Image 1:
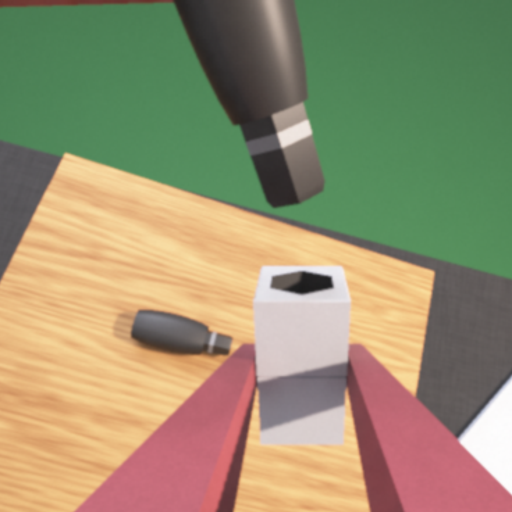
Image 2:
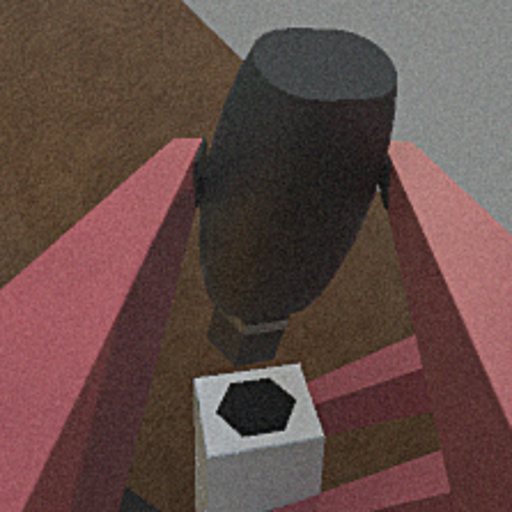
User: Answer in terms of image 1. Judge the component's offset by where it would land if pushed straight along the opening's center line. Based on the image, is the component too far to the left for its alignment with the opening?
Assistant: Yes
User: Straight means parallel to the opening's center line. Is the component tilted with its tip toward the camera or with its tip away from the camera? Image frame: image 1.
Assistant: It's tilted 6° with its tip away from the camera.
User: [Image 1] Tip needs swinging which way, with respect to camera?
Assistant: Toward the camera.
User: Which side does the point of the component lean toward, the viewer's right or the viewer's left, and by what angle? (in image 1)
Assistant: The viewer's right, 17°
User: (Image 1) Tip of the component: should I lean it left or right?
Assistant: Left.
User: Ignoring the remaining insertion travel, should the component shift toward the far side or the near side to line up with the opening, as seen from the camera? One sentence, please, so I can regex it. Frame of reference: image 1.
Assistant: It should shift toward the near side.
